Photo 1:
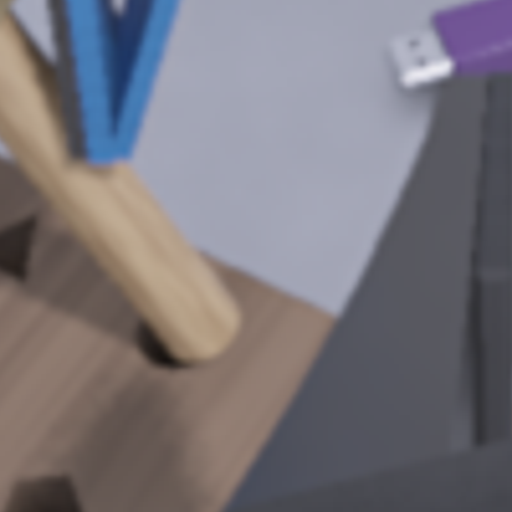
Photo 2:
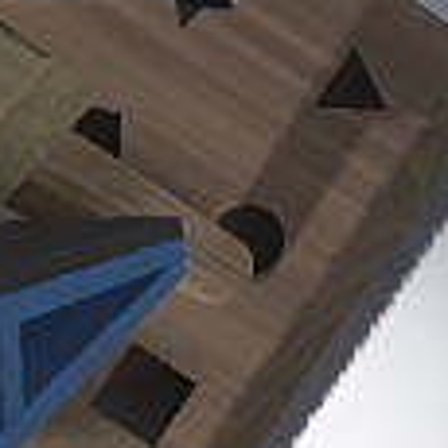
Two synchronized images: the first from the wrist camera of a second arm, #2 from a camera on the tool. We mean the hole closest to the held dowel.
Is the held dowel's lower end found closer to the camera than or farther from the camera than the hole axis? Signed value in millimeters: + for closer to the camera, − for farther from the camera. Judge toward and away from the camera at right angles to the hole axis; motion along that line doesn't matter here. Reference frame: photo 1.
2.8
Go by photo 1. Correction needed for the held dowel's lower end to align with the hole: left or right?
Left
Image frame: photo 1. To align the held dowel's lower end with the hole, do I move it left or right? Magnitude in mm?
3.1 mm left
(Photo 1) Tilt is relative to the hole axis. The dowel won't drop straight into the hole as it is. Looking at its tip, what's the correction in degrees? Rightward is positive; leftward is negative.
-17°
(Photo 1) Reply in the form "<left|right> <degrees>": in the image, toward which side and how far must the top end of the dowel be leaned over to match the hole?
right 17
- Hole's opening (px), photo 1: [177, 333]
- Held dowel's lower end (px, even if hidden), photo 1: [206, 329]
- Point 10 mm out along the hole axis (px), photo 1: [166, 283]
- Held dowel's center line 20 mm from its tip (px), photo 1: [128, 231]
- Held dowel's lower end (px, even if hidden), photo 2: [221, 270]
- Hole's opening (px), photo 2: [248, 240]
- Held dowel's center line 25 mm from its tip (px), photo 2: [137, 223]
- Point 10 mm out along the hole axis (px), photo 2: [217, 246]
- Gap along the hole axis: 3.4 mm
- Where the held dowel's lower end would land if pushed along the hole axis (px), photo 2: [231, 267]
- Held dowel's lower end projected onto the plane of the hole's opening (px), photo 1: [209, 346]
